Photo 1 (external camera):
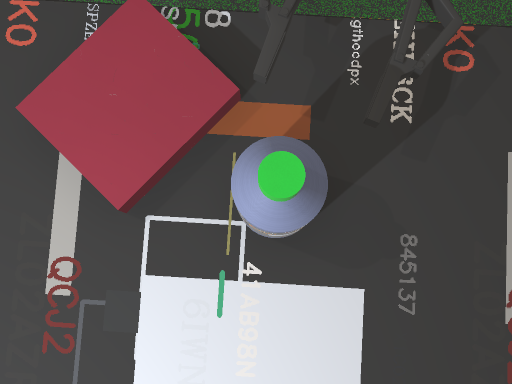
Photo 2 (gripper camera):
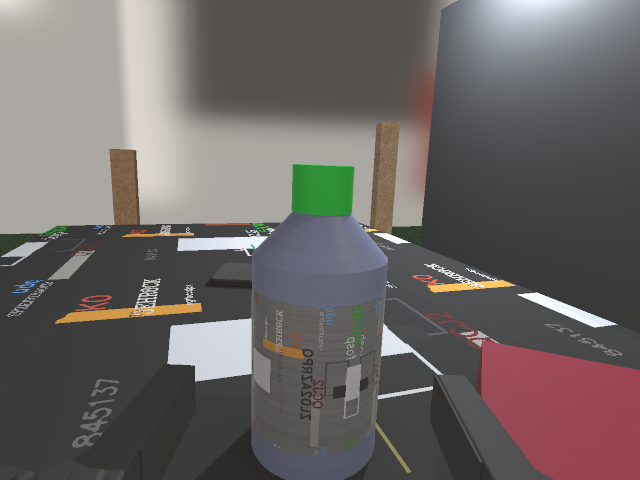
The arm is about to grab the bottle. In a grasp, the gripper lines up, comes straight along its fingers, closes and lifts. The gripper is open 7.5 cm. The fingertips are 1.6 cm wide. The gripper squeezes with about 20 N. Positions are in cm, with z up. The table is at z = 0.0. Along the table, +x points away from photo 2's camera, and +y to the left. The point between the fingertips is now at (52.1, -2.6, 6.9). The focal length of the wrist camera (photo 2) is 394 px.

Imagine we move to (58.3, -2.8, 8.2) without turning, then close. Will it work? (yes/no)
yes
